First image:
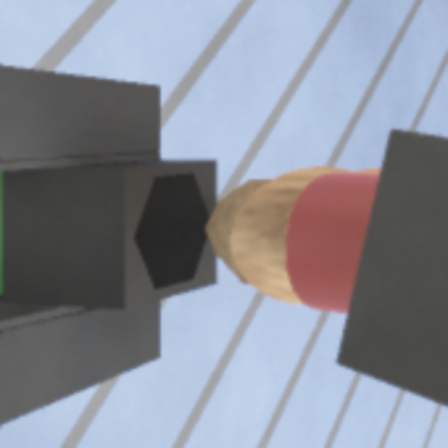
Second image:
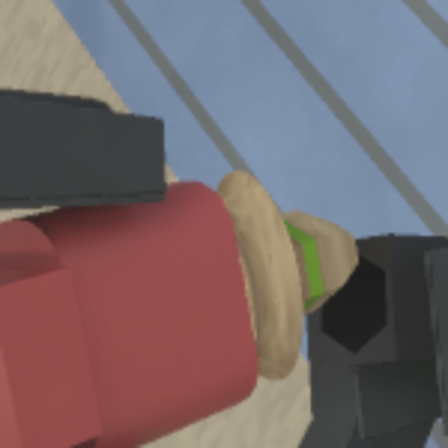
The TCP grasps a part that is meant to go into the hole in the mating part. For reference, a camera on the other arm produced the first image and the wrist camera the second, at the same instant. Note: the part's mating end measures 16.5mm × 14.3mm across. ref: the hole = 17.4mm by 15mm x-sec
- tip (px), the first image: (229, 227)
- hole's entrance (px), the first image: (175, 229)
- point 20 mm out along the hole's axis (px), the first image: (306, 234)
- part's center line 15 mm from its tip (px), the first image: (306, 233)
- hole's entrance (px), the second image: (352, 301)
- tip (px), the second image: (339, 249)
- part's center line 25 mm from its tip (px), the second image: (220, 288)
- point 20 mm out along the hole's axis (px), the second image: (256, 302)
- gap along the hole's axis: 3.0 mm
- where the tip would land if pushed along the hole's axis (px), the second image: (352, 249)
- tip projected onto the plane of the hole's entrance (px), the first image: (211, 226)
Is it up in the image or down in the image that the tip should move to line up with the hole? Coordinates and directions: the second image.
down
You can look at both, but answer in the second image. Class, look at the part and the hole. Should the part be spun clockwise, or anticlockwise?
anticlockwise
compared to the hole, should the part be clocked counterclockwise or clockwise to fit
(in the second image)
counterclockwise
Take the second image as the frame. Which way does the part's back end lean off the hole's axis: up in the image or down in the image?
down
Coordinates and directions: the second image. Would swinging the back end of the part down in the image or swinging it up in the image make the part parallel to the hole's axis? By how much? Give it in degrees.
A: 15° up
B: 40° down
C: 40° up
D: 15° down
A
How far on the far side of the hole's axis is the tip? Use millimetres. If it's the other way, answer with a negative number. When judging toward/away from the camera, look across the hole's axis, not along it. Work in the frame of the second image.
+0.4
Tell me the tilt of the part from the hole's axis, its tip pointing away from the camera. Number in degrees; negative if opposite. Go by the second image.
+2
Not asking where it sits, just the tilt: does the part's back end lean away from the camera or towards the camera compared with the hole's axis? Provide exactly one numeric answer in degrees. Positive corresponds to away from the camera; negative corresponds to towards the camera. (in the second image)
-2
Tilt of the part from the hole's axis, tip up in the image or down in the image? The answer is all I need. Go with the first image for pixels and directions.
up
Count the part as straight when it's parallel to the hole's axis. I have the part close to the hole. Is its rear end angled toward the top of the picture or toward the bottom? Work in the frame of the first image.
Bottom
